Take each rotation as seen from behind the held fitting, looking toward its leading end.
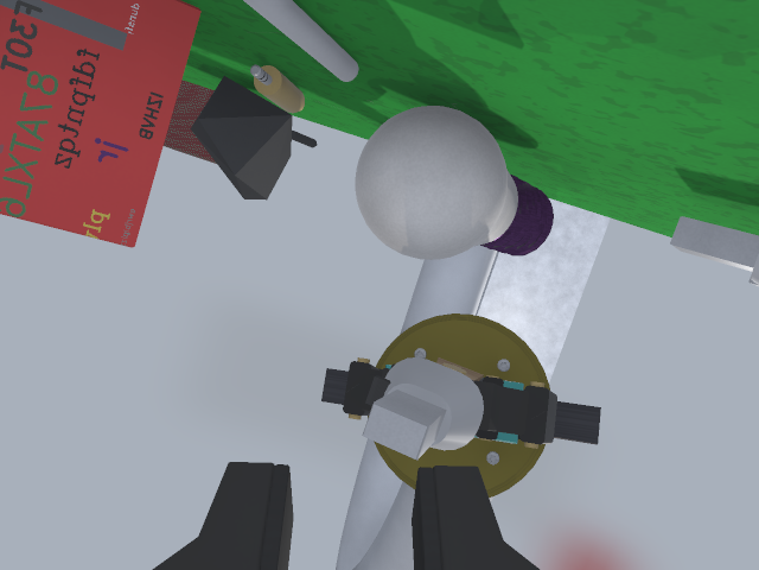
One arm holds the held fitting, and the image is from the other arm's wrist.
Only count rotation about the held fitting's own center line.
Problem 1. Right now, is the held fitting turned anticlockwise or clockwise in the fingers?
anticlockwise
